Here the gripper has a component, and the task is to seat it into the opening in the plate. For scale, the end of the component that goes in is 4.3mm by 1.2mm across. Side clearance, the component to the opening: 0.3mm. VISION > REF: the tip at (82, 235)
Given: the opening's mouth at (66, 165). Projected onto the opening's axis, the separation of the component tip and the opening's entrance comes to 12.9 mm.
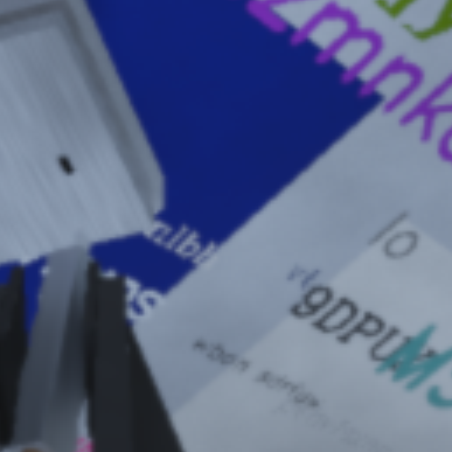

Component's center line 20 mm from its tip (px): (60, 348)
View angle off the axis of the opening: 47°
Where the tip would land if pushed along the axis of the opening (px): (88, 177)
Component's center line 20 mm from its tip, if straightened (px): (71, 346)

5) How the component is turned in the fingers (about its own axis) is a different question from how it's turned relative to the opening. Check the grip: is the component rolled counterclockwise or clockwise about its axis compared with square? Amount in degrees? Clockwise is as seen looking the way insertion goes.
Unclear from this view: probably between 11° counterclockwise and 61° counterclockwise. A closer look or another angle would help.

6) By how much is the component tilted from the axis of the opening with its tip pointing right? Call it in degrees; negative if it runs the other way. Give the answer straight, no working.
5

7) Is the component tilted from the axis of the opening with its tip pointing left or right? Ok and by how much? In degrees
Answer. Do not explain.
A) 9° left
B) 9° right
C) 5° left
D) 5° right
D

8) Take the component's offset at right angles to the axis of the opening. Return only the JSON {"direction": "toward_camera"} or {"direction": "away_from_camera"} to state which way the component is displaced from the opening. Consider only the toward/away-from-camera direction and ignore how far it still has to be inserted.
{"direction": "away_from_camera"}

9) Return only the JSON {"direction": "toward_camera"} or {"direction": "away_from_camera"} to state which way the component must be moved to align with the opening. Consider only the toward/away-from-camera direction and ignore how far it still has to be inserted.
{"direction": "toward_camera"}

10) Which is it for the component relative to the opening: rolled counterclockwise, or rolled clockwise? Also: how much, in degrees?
Unclear from this view: probably between 24° clockwise and 25° counterclockwise. I'd look again from closer, or from another side.
